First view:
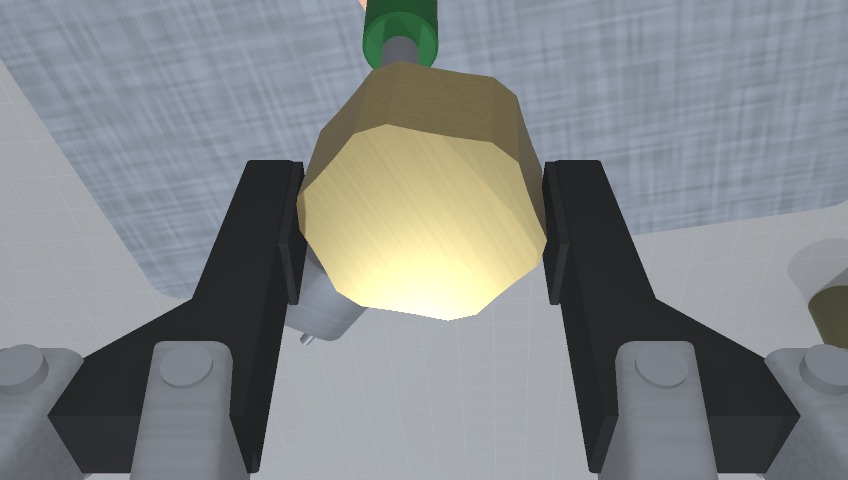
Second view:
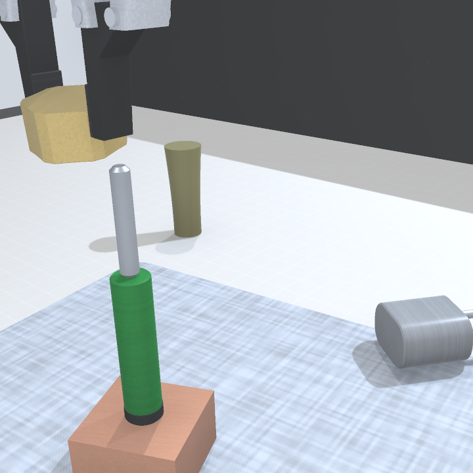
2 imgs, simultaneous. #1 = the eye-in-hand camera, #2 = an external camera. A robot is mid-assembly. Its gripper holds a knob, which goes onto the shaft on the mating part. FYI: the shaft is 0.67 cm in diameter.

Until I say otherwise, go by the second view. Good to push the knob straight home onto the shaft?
No. Swing the knob's back end 7° away from the camera, pivoting on its leading end. Move the knob 11.5 mm right and 0.9 mm away from the camera. Then slide it straight on.
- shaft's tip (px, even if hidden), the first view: (394, 183)
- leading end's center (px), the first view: (429, 160)
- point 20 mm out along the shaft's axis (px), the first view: (390, 281)
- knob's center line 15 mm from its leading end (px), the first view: (420, 230)
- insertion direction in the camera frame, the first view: [0.00, -0.70, 0.72]
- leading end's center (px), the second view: (79, 146)
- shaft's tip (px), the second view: (119, 165)
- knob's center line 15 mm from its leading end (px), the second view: (71, 98)
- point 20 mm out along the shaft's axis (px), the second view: (112, 102)
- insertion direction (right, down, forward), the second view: [0.03, 0.92, 0.39]
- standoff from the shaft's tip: 7.6 mm
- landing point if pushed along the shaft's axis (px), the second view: (82, 169)
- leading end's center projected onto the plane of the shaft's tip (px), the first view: (429, 126)
